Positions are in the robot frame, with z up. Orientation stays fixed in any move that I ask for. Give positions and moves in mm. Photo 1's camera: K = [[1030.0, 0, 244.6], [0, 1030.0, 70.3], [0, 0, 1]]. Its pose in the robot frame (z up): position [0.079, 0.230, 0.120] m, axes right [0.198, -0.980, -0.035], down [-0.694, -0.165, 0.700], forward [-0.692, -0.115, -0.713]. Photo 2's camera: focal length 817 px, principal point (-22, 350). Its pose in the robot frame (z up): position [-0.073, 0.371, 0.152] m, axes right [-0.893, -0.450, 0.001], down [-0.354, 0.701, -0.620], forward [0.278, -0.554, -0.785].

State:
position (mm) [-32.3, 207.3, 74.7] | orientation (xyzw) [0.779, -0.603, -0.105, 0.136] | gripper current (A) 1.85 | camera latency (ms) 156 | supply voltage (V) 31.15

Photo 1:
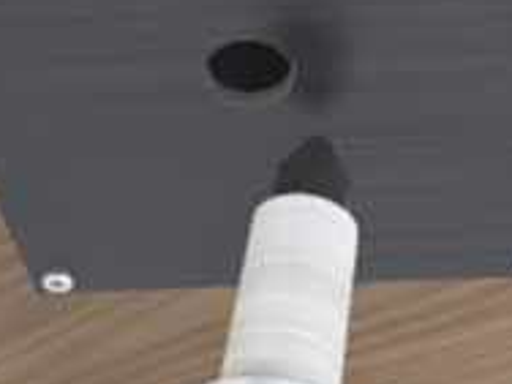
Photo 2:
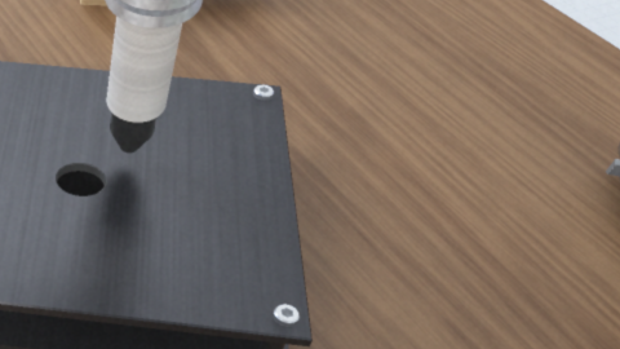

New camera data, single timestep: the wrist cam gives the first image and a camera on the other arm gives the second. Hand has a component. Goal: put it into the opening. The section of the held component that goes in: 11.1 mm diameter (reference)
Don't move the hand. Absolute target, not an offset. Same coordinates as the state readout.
[-32.3, 207.3, 74.7]

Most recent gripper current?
1.85 A
